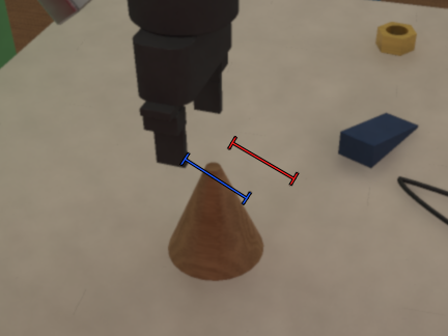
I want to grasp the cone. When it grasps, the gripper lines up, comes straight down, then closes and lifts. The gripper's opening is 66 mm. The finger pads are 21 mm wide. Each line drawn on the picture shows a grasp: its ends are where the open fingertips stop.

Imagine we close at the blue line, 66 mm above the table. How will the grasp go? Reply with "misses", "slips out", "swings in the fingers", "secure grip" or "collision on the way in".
secure grip
